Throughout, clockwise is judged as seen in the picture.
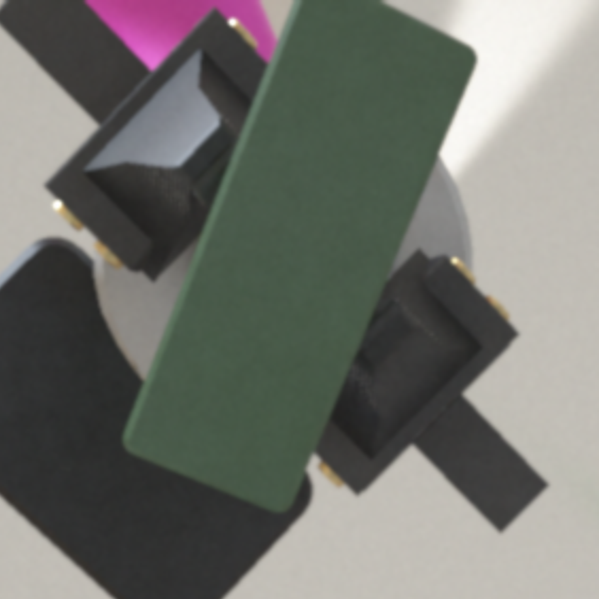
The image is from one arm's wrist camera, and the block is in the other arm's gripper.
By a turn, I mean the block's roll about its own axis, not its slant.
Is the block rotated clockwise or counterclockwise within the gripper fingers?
counterclockwise
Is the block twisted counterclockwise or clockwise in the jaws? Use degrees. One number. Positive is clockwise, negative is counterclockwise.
-22
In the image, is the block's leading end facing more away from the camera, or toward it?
toward
